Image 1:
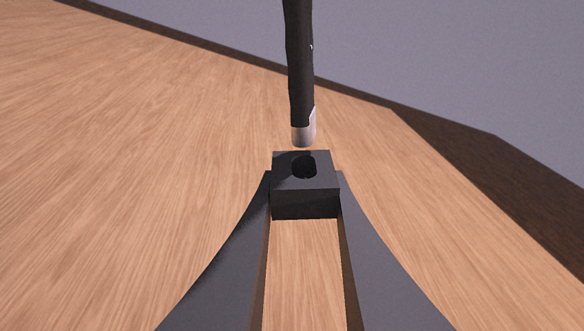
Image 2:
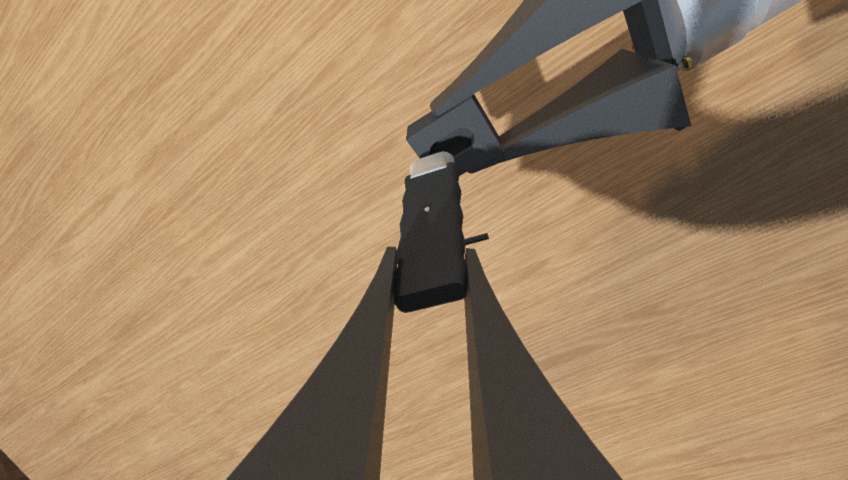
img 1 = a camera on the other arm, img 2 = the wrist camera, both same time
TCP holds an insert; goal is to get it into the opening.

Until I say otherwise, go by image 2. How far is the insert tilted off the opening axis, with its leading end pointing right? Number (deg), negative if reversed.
0.3
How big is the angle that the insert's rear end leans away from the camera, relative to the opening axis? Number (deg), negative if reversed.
2.6
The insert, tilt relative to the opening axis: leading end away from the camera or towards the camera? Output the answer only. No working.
Towards
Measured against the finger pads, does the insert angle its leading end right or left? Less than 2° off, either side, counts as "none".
none
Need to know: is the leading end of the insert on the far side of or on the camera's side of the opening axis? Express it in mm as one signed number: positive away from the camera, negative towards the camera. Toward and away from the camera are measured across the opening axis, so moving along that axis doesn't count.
4.3
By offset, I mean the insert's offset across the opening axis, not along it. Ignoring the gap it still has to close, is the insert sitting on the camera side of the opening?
No
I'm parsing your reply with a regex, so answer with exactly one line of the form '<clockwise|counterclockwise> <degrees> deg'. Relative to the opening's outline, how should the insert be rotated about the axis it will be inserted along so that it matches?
counterclockwise 13.0 deg
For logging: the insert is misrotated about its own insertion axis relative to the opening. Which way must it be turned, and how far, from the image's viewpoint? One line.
counterclockwise 13.0 degrees
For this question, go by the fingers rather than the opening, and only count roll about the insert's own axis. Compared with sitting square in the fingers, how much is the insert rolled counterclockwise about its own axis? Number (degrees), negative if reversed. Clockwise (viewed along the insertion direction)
21.3
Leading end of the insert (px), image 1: (304, 138)
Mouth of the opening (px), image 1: (303, 165)
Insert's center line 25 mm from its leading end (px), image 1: (302, 85)
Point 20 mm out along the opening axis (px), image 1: (303, 125)
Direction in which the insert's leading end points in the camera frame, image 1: [0.06, 0.87, 0.48]
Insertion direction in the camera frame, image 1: [0.02, 0.86, 0.51]
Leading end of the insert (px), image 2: (432, 164)
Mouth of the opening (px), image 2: (451, 146)
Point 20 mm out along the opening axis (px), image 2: (453, 166)
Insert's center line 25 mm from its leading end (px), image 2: (431, 195)
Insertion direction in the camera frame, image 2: [0.02, -0.59, 0.81]
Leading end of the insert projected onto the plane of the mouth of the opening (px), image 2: (432, 155)
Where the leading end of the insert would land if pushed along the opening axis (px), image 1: (304, 155)
